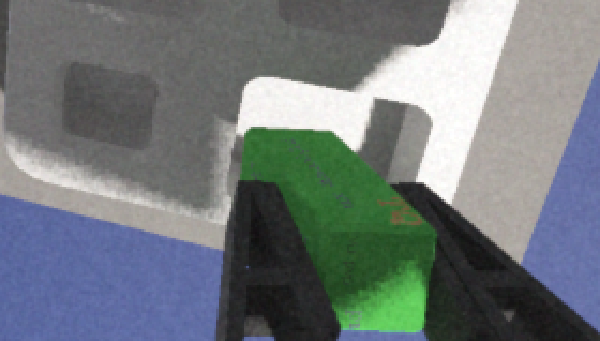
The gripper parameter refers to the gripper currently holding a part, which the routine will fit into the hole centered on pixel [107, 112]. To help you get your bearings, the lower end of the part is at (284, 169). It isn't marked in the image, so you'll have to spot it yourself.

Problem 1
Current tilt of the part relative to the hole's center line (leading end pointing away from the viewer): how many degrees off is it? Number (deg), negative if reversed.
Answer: 12
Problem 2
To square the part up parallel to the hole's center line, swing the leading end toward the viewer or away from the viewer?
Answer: Toward
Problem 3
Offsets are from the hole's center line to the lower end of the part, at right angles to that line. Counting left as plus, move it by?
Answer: 32.3 mm
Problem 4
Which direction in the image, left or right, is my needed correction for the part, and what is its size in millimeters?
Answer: Left, 32.3 mm
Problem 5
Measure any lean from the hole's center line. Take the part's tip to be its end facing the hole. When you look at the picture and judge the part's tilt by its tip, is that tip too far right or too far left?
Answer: The tip is too far left.
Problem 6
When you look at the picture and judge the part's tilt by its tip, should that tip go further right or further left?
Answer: The tip should go further right.
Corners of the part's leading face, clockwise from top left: (247, 128), (329, 132), (320, 209), (239, 205)
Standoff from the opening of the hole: 8.9 mm
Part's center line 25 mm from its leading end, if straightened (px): (304, 291)
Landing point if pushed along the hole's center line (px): (278, 135)
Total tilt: 22°
